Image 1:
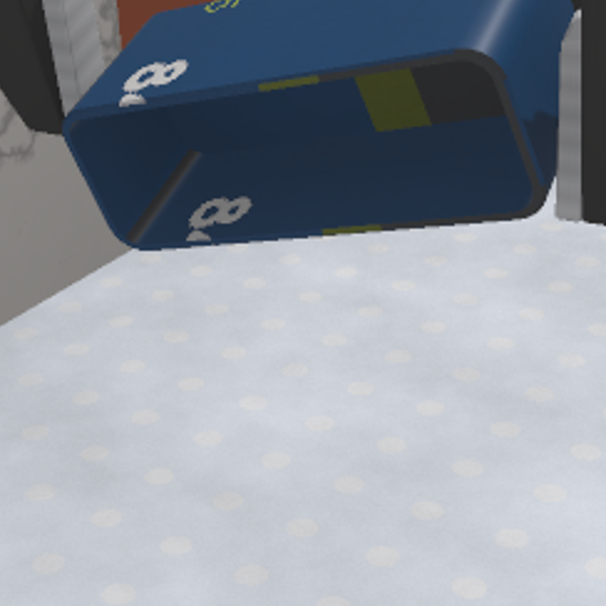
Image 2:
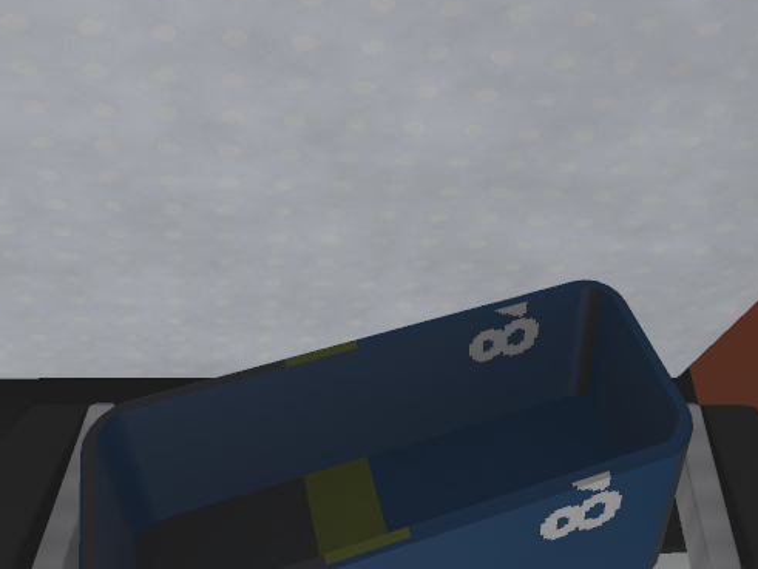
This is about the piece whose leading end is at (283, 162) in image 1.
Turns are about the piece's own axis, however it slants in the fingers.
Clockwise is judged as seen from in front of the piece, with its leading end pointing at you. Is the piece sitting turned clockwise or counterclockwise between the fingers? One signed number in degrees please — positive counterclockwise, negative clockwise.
17.9
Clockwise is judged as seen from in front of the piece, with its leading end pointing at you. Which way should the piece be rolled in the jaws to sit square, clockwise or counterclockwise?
clockwise
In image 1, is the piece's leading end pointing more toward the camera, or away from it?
toward
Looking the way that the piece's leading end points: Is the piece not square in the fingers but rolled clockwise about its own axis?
yes
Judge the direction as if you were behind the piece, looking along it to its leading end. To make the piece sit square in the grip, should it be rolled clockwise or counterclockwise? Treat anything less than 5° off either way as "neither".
counterclockwise
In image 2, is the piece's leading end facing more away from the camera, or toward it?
toward
